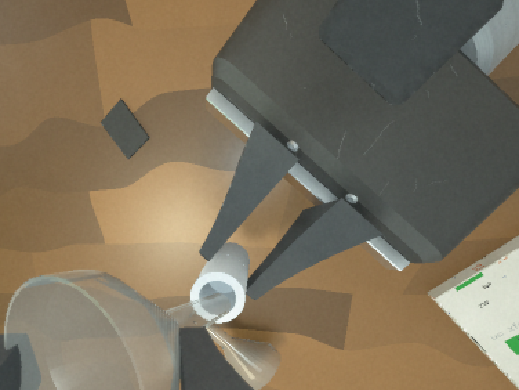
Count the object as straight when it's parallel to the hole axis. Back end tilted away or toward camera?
toward

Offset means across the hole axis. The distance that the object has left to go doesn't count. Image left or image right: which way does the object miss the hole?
Image right

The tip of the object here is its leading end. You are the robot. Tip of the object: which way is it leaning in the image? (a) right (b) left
a
